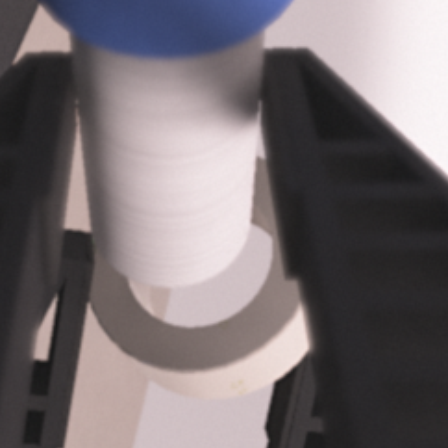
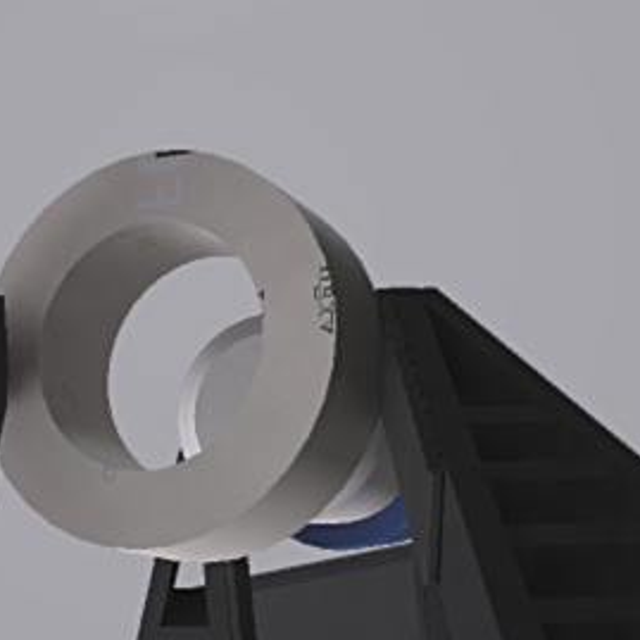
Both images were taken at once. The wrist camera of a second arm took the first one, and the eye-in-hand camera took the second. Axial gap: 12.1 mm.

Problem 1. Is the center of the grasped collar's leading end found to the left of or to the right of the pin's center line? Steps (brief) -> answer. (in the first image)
Leading end at (198, 253), pin at (170, 224)
Gap along the axis ≈ 12.1 mm
Pushed straight on, it lands at (199, 202)
Its miss has a component of 28.9 px to the right
Scale that way ≈ 8.22 px/mm
Offset = 28.9 / 8.22 = 3.5 mm
Final answer: Right

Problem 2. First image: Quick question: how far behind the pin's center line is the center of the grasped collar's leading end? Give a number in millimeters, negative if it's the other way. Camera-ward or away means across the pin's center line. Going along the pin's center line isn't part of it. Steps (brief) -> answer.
Leading end at (198, 253), pin at (170, 224)
Gap along the axis ≈ 12.1 mm
Pushed straight on, it lands at (199, 202)
Its miss has a component of 22.0 px away from the viewer
Scale that way ≈ 7.08 px/mm
Offset = 22.0 / 7.08 = 3.1 mm
Final answer: 3.1

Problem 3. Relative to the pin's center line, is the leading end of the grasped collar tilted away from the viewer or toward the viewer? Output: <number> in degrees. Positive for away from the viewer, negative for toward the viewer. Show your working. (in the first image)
Leading end at (198, 253)
10 mm back along its center line: (216, 281)
If it were straight, that would be at (197, 290)
The difference has a component of 7.7 px away from the viewer
At about 6.6 px/mm, that's 7.7 / 6.6 = 1.2 mm
Its back end leans asin(1.2 / 10) = 7° that way, so its leading end points toward the viewer
Final answer: -7

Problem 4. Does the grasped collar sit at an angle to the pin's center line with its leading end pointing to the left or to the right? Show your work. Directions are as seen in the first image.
Leading end at (198, 253)
10 mm back along its center line: (216, 281)
If it were straight, that would be at (197, 290)
The difference has a component of 18.9 px to the right
At about 7.34 px/mm, that's 18.9 / 7.34 = 2.6 mm
Its back end leans asin(2.6 / 10) = 15° that way, so its leading end points to the left
Final answer: Left
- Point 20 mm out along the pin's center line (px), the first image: (171, 303)
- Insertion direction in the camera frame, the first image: [0.00, -0.65, -0.76]
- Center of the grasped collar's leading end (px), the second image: (211, 370)
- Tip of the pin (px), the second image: (277, 415)
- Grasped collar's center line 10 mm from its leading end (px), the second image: (153, 346)
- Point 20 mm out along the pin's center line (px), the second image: (237, 399)
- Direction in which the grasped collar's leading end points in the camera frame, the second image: [0.44, 0.26, 0.86]
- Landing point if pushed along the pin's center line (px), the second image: (237, 382)

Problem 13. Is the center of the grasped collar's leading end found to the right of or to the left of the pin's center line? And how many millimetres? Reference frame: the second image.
Left, 3.6 mm

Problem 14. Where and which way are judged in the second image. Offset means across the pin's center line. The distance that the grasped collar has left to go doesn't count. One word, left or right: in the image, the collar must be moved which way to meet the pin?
right
